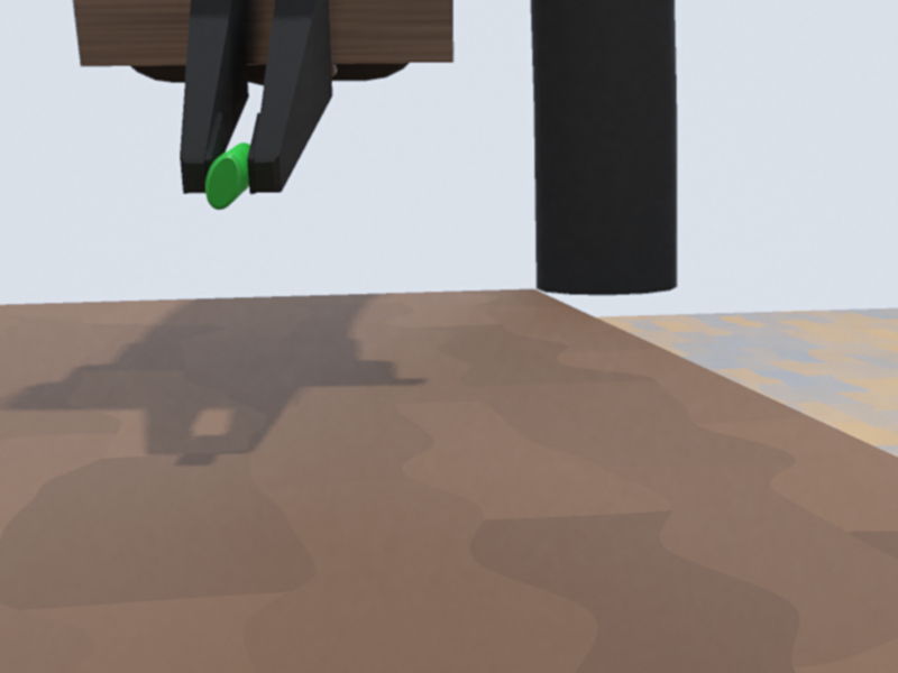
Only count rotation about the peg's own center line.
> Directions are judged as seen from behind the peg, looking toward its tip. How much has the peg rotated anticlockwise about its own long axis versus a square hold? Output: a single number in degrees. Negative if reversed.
+16
